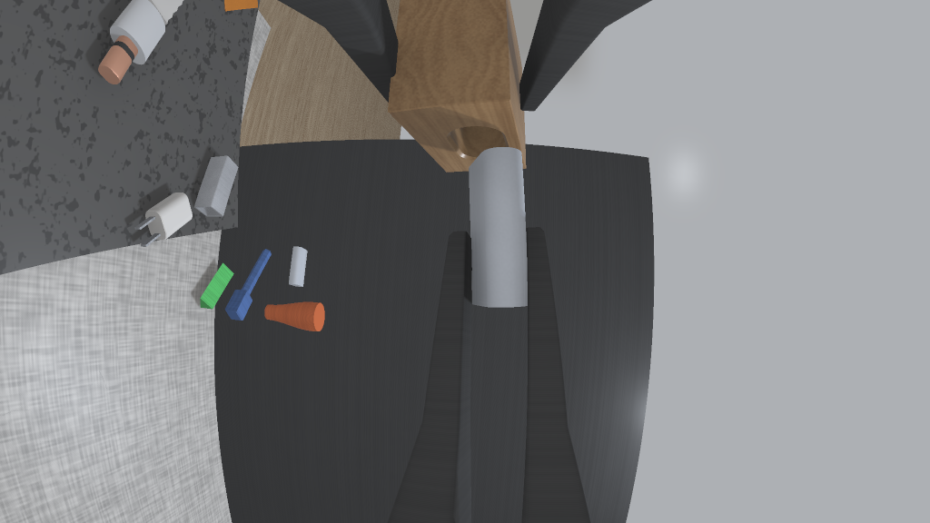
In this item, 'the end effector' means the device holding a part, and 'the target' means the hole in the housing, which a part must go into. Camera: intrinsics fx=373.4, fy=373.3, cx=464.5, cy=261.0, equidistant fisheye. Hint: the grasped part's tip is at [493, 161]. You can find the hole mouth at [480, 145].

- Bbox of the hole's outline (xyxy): [450, 127, 507, 160]
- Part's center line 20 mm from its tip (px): [496, 220]
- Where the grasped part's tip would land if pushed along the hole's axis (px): [493, 145]
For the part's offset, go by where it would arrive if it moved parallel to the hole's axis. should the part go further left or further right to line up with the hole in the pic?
further left
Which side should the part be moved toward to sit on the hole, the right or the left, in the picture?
left
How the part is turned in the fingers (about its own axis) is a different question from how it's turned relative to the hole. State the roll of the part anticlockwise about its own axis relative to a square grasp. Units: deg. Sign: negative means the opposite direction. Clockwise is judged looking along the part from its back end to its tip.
-27
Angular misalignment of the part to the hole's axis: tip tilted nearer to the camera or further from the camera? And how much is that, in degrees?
0 degrees
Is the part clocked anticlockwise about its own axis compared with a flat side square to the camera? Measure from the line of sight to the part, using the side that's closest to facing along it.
No
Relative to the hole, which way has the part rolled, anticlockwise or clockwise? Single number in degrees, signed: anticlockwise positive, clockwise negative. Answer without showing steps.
-27
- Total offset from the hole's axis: 5 mm
